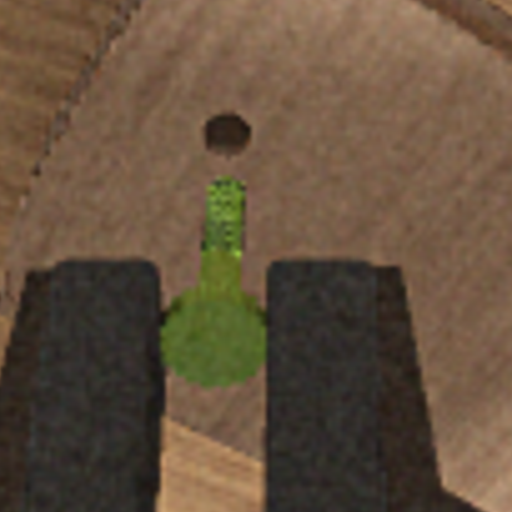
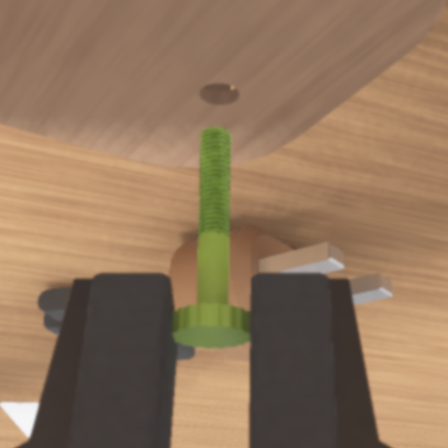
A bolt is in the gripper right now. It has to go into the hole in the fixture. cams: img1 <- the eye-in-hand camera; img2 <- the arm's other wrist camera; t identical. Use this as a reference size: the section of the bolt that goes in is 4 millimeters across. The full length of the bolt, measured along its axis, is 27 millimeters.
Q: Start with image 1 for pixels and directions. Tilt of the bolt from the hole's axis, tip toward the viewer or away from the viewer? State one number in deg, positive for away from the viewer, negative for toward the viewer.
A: 0

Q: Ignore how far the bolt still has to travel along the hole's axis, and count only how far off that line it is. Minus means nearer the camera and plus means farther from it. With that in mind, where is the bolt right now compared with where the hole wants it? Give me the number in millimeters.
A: +3 mm

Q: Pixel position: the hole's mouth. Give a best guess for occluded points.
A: (227, 135)

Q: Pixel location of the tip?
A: (226, 192)

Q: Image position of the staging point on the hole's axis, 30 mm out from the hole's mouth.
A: (213, 287)

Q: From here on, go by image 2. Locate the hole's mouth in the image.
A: (219, 94)

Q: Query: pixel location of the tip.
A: (215, 133)

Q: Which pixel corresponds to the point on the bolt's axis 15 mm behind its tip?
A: (213, 243)

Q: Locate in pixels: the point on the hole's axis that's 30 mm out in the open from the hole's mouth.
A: (215, 309)

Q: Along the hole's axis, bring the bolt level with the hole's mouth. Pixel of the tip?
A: (216, 82)

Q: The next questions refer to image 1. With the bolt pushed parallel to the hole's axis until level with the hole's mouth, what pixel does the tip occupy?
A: (229, 158)
